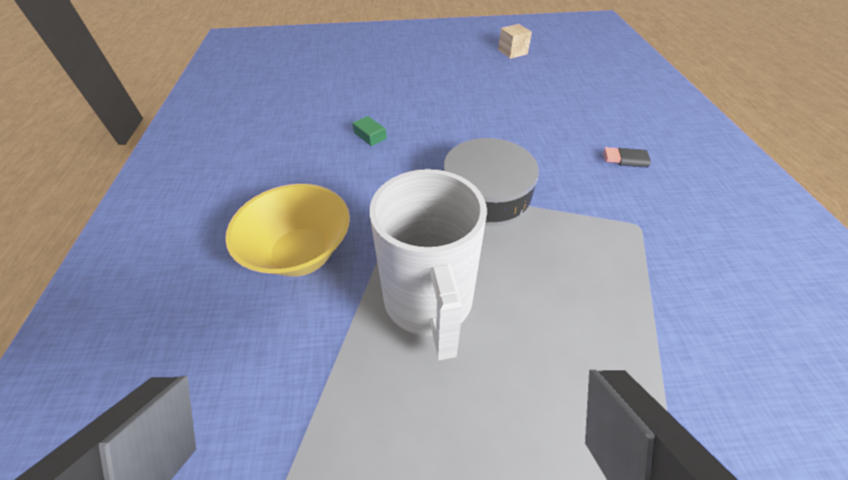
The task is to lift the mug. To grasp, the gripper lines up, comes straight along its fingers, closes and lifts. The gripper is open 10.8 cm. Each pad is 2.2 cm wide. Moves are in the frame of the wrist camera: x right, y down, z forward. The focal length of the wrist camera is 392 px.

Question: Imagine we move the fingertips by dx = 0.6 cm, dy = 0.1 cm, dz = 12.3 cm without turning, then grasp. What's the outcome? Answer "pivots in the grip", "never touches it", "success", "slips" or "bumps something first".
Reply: success

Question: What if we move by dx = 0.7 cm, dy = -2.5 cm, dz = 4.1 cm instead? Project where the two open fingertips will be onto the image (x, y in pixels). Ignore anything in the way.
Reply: (274, 300) and (558, 295)

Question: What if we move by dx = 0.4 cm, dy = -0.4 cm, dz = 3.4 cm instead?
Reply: (259, 360) and (559, 355)

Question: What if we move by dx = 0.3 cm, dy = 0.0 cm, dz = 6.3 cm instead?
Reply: (285, 348) and (533, 345)

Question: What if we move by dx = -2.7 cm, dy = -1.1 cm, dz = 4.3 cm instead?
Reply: (187, 335) and (469, 331)

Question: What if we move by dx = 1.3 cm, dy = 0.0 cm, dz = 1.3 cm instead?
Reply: (260, 393) and (610, 388)

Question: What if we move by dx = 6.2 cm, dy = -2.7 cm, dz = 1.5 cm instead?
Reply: (418, 304) and (763, 299)

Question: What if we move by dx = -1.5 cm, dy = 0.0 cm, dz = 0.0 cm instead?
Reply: (139, 412) and (532, 406)
